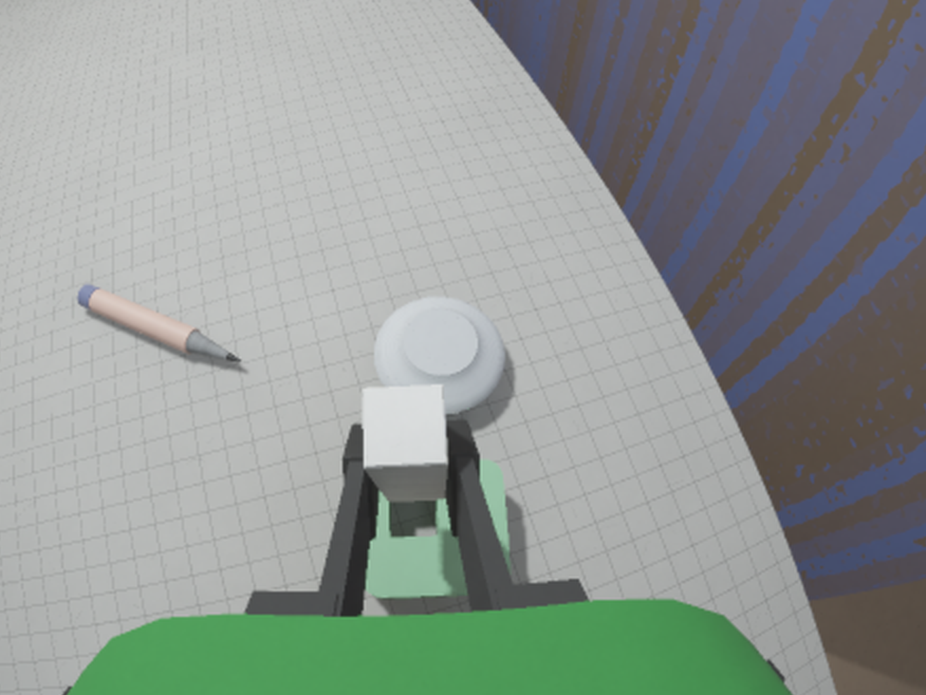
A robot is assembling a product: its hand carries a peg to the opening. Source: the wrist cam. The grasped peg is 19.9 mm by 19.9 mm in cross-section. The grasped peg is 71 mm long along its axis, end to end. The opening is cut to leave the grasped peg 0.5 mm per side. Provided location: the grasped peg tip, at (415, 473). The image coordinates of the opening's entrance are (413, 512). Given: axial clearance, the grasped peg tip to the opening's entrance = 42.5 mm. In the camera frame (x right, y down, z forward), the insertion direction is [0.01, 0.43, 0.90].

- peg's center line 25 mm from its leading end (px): (412, 460)
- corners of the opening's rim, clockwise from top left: (388, 490), (436, 488), (439, 535), (389, 537)
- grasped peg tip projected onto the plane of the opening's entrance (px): (415, 498)
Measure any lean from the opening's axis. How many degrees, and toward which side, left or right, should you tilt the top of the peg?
2 degrees, right
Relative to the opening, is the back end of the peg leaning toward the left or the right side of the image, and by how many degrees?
Toward the left side, 2 degrees
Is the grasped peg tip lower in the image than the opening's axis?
no
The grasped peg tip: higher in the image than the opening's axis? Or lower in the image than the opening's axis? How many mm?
6.4 mm higher
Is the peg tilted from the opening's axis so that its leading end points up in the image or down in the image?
up
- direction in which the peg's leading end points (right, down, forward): [0.04, 0.35, 0.93]
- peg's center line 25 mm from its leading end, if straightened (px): (415, 454)
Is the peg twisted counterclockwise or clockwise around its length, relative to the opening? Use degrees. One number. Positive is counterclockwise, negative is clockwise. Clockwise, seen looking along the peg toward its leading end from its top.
0
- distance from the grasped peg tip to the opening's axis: 6.4 mm
